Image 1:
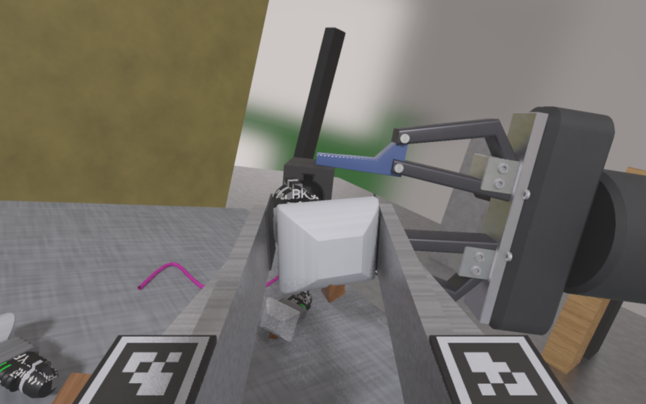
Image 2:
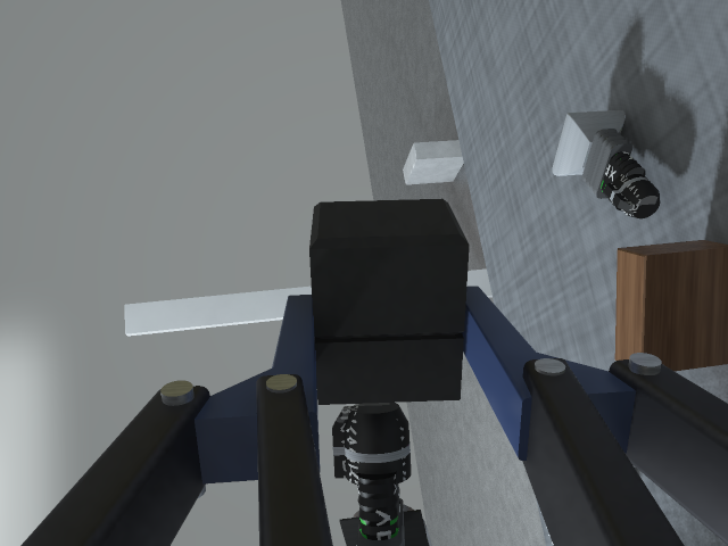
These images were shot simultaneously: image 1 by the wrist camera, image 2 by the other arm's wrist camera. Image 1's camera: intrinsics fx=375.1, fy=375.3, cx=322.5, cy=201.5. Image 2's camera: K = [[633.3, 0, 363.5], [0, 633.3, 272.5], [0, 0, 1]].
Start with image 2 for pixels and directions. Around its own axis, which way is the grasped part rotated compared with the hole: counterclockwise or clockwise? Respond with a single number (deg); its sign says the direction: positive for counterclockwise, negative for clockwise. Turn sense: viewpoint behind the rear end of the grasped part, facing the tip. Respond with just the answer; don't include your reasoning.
+6

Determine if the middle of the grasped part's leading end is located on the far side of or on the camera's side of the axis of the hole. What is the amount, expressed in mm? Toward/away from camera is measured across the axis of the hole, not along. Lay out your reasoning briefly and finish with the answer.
Image 2: tip at (375, 407), hole at (385, 369)
Image 1: tip at (288, 198), hole at (306, 197)
Let g be the gap along the axis, d the offset away from image 2's camera, and s the offset to the right in image 2
s ≈ -2.5 mm
In image 2 it looks 9.1 mm out along the axis: 0.84 g - 0.55 d - 0.01 s = 9.1
In image 1 it looks -7.4 mm across the axis (right is positive): -0.93 d + 0.36 s = -7.4
Solving: g = 15.4 mm, d = 7.0 mm
=> 7.0 mm to the far side

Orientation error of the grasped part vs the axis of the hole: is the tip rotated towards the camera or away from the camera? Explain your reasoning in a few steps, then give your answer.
Tip at (375, 407)
30 mm back along its center line: (381, 525)
If it were straight, that would be at (376, 499)
The difference has a component of 32.6 px towards the camera
At about 2.94 px/mm, that's 32.6 / 2.94 = 11.1 mm
Its rear end leans asin(11.1 / 30) = 22° that way, so its tip points away from the camera
=> Away

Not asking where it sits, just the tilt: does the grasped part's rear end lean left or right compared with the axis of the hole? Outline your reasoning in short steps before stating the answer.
Tip at (375, 407)
30 mm back along its center line: (381, 525)
If it were straight, that would be at (376, 499)
The difference has a component of 5.3 px right
At about 3.87 px/mm, that's 5.3 / 3.87 = 1.4 mm
Its rear end leans asin(1.4 / 30) = 3° that way, so its tip points left
=> Right
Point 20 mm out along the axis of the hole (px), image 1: (302, 206)
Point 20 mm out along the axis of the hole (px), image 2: (385, 440)
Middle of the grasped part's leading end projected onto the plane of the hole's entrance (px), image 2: (374, 353)
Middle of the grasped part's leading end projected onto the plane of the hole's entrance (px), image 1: (292, 191)

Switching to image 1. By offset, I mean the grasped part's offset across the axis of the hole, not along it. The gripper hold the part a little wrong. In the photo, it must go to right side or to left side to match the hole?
Right side

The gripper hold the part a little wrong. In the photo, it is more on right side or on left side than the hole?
Left side
